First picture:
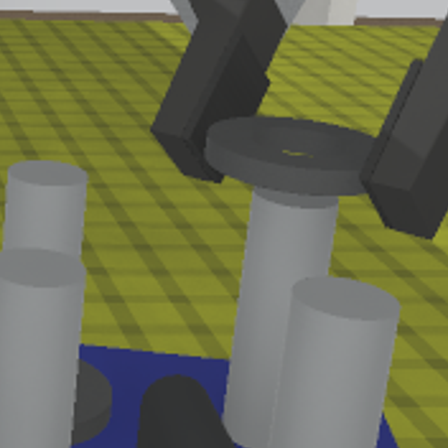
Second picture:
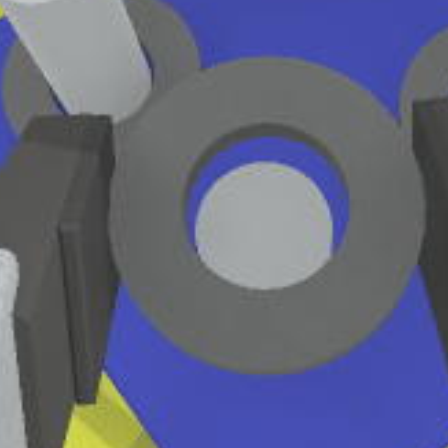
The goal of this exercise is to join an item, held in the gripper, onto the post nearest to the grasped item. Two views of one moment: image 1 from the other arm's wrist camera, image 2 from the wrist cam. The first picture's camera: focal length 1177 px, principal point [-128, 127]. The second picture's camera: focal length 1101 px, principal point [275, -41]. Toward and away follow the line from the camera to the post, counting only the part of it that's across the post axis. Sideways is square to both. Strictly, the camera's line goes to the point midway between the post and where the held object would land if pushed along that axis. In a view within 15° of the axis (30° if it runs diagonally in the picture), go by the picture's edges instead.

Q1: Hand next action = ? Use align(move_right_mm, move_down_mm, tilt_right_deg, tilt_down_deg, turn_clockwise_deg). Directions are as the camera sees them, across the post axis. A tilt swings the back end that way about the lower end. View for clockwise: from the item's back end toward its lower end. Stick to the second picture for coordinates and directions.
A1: align(-0.8, 0.3, 0, 0, 0)
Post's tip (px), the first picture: [295, 194]
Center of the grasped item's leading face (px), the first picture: [295, 166]
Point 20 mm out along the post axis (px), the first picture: [308, 104]
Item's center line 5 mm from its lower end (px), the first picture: [298, 144]
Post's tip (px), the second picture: [263, 228]
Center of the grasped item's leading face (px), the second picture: [267, 214]
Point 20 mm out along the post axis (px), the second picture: [255, 188]
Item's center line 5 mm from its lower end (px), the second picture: [266, 204]
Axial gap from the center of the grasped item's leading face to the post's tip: 6 mm
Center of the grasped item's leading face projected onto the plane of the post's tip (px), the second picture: [270, 226]
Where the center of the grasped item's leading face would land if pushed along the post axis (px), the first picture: [291, 193]
